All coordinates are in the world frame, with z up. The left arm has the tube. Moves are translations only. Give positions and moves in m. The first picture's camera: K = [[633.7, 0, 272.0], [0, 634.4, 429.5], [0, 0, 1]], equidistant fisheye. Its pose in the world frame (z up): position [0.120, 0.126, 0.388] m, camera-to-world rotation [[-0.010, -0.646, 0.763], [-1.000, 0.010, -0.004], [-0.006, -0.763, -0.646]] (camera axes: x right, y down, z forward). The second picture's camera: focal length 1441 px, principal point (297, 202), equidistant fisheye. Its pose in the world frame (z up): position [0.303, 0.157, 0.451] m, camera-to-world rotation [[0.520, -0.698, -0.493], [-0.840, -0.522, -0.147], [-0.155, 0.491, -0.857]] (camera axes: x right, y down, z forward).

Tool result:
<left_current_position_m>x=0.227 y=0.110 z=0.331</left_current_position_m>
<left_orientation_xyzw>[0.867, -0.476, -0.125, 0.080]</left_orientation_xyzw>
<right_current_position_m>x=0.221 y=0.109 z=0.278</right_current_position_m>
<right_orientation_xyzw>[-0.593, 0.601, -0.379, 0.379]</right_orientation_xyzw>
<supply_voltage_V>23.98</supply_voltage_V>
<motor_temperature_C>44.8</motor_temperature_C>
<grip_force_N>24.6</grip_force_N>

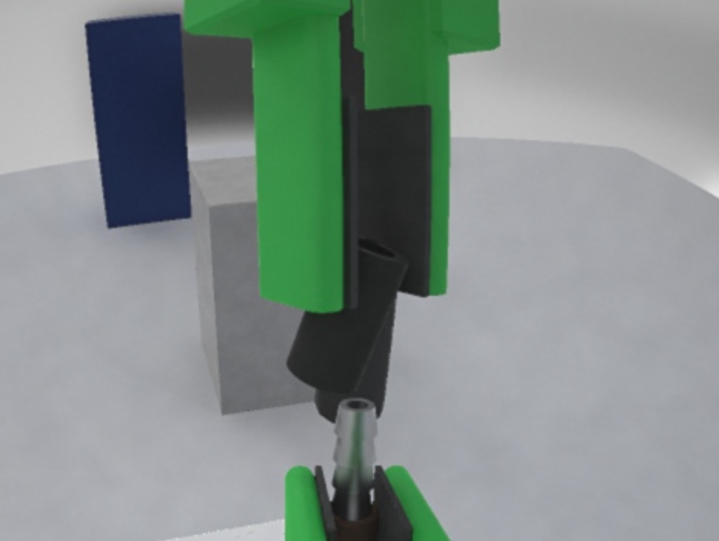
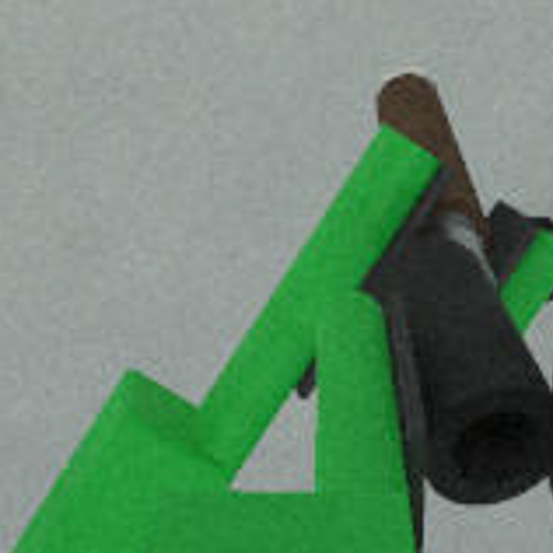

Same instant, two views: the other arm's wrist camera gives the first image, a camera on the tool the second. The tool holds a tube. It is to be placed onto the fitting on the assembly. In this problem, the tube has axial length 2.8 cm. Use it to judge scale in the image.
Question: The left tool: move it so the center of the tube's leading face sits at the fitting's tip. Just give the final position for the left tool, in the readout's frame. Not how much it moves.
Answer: x=0.225 y=0.103 z=0.325
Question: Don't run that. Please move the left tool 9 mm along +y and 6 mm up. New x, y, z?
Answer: x=0.227 y=0.119 z=0.337
